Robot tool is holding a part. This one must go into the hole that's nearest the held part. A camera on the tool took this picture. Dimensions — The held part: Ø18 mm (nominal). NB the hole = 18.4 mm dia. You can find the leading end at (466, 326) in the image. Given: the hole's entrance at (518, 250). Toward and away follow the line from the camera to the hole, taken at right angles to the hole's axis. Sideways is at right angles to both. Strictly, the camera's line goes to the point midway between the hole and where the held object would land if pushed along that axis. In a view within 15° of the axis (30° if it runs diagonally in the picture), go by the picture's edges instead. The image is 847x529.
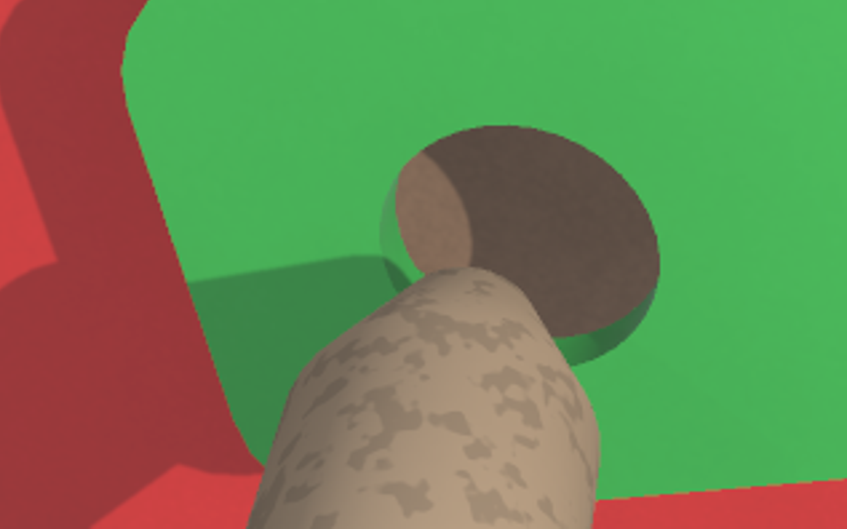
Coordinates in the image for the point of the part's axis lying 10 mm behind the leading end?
(442, 435)
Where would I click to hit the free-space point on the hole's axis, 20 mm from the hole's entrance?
(433, 450)
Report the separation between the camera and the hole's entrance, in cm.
15.4 cm
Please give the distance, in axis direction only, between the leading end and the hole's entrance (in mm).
9.3 mm
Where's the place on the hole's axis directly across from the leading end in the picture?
(482, 336)
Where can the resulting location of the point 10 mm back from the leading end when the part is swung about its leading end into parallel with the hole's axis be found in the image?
(420, 431)
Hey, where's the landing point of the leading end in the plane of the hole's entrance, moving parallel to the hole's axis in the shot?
(503, 241)
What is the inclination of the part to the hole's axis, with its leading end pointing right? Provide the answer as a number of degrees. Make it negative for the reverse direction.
-7
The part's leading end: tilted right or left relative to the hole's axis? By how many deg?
left, 7 degrees
